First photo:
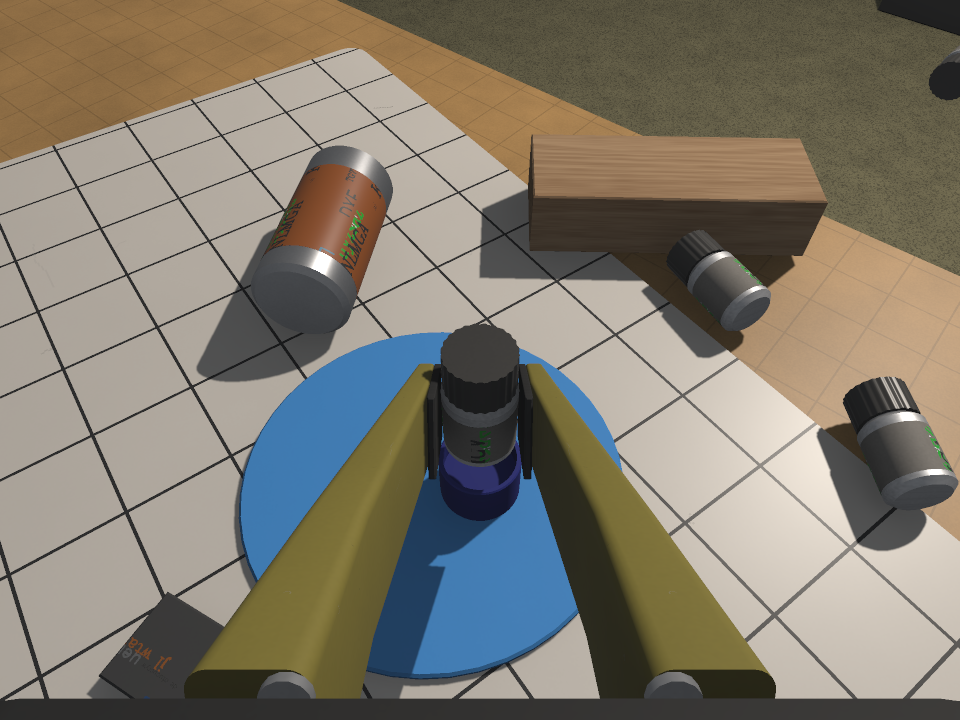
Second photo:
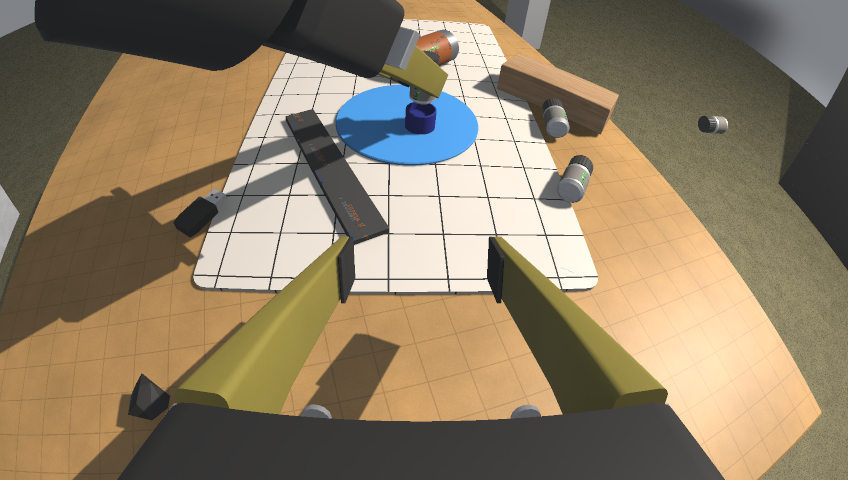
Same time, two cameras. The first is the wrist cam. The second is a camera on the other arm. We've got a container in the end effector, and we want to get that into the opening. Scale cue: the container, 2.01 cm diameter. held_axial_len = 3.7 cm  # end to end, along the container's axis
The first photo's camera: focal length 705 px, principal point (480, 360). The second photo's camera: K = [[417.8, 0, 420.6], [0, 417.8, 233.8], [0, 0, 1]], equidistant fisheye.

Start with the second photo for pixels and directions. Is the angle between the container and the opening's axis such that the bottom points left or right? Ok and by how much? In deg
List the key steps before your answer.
Bottom at (422, 99)
10 mm back along its center line: (423, 88)
If it were straight, that would be at (423, 88)
The difference has a component of 0.2 px right
At about 1.32 px/mm, that's 0.2 / 1.32 = 0.2 mm
Its upper end leans asin(0.2 / 10) = 1° that way, so its bottom points left
=> left, 1°

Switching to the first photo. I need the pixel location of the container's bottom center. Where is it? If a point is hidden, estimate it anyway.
(479, 440)

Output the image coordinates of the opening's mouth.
(479, 456)

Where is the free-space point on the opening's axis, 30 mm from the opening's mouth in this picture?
(479, 395)

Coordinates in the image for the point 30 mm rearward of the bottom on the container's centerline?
(480, 371)

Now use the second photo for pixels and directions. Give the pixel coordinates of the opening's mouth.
(421, 108)

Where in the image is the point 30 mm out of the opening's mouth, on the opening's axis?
(424, 75)

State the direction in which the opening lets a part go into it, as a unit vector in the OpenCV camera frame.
[-0.07, 0.66, 0.75]

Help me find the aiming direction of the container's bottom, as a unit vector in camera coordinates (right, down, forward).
[-0.09, 0.67, 0.73]

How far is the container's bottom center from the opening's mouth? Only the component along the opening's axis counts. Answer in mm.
8.6 mm

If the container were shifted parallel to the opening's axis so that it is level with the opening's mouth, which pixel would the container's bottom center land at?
(421, 108)

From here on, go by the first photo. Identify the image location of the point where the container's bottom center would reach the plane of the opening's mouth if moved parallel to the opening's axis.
(479, 455)
